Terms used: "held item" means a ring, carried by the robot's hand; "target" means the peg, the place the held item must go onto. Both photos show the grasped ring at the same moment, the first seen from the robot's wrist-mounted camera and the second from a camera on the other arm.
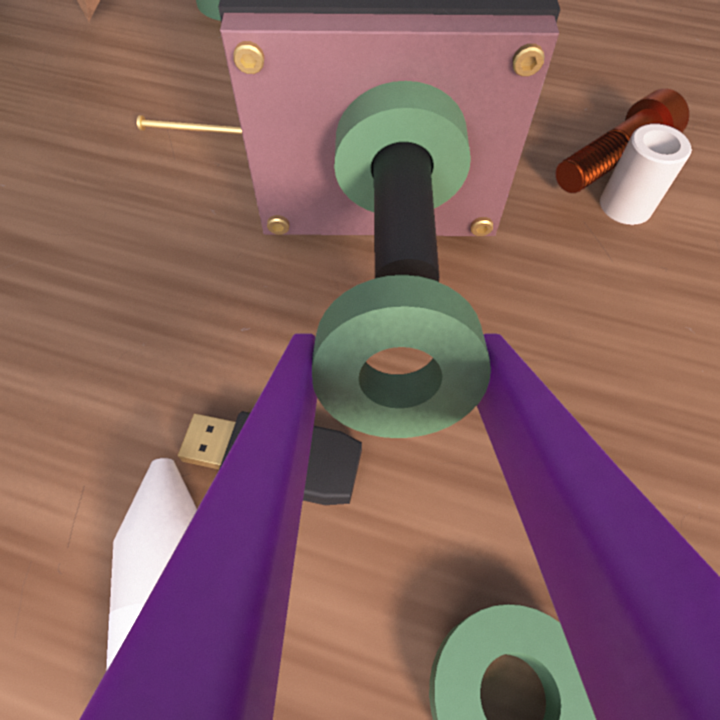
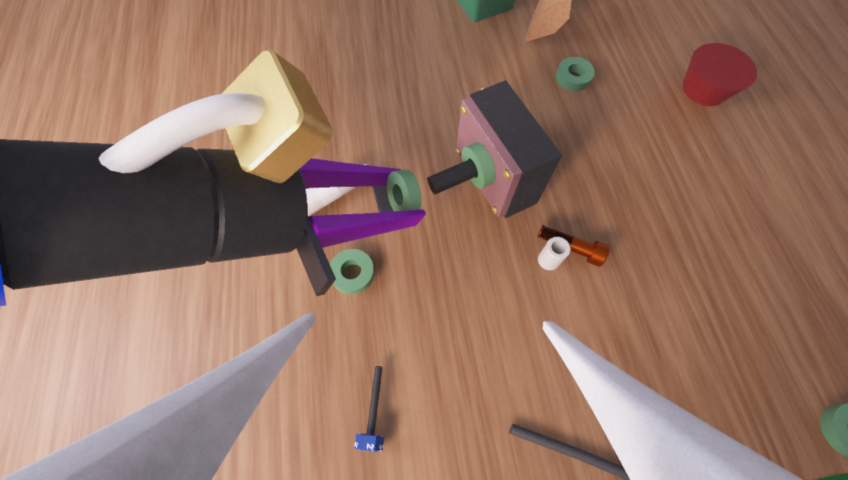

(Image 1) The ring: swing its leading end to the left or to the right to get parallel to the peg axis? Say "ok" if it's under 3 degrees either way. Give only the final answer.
ok
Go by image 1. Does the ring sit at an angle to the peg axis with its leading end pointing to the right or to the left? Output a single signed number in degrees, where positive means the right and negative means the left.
-1
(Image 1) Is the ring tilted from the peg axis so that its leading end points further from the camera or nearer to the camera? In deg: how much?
19 degrees further
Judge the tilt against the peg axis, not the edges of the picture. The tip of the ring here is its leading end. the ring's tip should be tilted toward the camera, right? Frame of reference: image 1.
yes
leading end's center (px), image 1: (398, 345)
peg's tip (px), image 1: (406, 280)
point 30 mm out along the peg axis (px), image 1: (412, 403)
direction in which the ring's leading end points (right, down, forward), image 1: [0.02, -0.66, 0.75]
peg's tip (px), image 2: (431, 185)
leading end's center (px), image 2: (409, 192)
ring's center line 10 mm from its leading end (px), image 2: (398, 194)
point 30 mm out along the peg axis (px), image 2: (395, 201)
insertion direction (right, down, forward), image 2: [0.90, -0.41, 0.18]
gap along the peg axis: 17 mm
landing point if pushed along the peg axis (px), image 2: (430, 183)
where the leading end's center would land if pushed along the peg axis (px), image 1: (396, 279)
